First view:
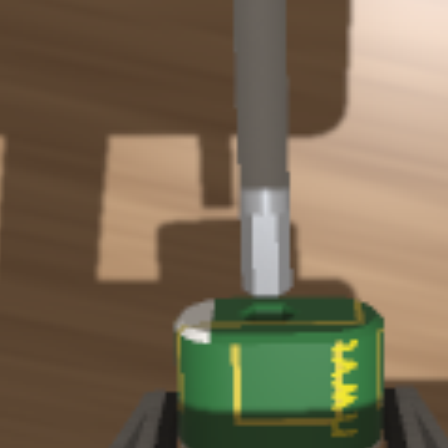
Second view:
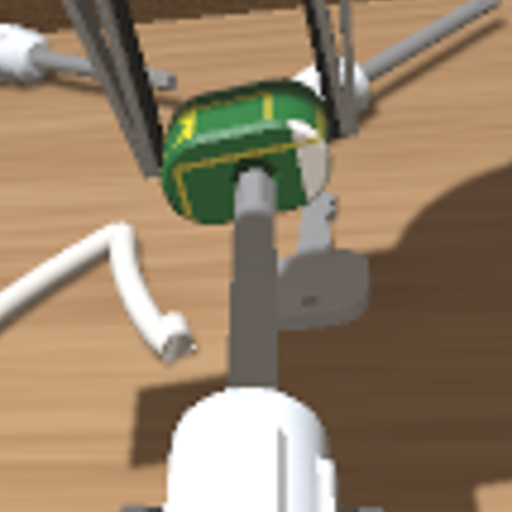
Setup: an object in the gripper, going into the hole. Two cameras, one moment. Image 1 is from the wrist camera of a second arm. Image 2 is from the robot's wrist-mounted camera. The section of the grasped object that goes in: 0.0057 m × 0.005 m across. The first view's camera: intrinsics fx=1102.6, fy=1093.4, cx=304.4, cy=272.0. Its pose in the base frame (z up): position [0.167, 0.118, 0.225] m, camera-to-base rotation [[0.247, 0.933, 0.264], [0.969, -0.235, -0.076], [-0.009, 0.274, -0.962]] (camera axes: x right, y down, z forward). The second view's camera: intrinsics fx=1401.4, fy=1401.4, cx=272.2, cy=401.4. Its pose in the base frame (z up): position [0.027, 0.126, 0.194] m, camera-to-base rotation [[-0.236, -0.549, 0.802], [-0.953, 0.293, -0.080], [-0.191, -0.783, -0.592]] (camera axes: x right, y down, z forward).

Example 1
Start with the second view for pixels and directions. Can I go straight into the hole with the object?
Yes. It's lined up and straight, so push it straight in.
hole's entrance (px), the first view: (268, 313)
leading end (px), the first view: (266, 291)
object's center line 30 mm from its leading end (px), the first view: (259, 33)
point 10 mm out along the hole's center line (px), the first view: (266, 232)
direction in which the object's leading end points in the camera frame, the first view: [0.01, 0.95, 0.30]
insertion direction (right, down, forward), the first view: [0.01, 0.95, 0.31]
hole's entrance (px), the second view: (254, 177)
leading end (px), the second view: (255, 185)
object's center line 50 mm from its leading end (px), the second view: (251, 386)
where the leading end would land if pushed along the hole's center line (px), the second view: (255, 176)
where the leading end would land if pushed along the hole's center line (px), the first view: (267, 313)
